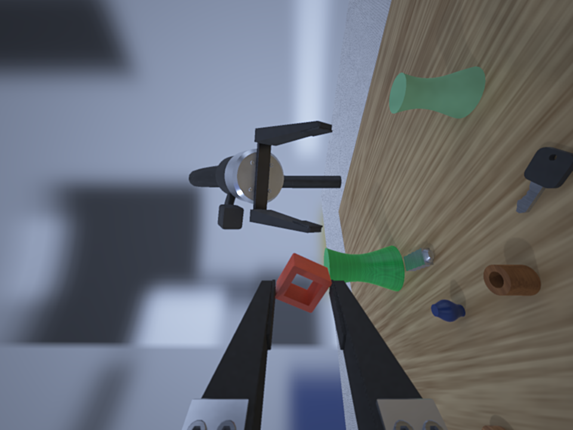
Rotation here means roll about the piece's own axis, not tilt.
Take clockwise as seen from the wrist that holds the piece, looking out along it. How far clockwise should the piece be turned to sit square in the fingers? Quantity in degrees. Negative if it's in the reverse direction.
-27
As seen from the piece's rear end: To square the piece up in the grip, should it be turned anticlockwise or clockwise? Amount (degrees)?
Anticlockwise, 27 degrees
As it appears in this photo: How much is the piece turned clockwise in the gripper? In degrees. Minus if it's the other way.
27
